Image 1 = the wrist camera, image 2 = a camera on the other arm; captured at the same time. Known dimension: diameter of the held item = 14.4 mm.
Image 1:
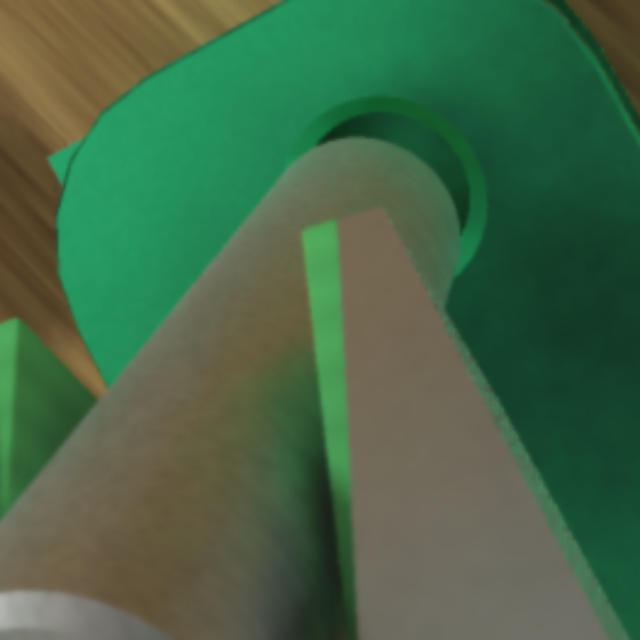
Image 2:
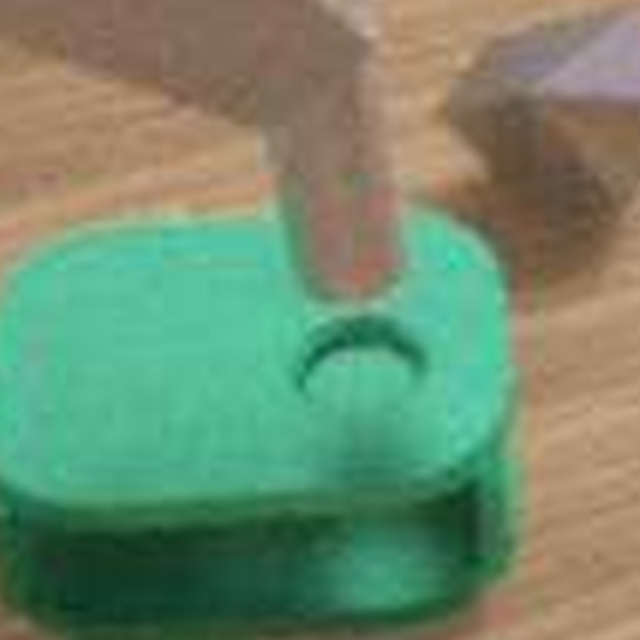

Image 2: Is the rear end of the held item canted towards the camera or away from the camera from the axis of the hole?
away
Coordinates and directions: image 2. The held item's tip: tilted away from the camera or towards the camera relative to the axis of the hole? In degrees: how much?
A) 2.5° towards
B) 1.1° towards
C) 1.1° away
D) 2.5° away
A
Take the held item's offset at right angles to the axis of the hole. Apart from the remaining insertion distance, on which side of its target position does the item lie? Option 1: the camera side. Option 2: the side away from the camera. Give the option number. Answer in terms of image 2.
1
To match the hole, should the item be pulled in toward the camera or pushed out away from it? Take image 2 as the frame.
Pushed out
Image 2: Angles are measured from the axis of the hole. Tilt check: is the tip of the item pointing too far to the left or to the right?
right
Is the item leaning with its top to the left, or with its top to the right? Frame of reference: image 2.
Top to the left
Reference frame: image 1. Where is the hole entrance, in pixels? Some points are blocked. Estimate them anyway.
(381, 199)
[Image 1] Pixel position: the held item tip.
(363, 230)
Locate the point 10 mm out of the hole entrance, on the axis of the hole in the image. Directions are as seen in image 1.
(364, 224)
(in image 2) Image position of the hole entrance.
(358, 363)
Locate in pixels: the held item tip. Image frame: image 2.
(352, 272)
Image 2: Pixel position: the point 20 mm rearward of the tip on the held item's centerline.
(328, 142)
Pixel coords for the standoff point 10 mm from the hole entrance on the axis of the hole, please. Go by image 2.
(352, 304)
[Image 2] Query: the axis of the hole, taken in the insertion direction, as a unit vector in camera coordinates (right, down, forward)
[0.00, 0.74, 0.67]
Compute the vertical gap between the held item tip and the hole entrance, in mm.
16 mm
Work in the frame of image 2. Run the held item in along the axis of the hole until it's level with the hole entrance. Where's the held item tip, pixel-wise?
(361, 368)
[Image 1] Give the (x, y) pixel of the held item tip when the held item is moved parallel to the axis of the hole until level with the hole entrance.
(390, 190)
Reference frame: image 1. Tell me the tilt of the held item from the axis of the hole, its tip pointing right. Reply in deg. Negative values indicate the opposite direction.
0.2
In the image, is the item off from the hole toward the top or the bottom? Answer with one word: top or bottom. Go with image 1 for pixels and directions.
top
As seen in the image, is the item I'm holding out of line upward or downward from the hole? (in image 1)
upward
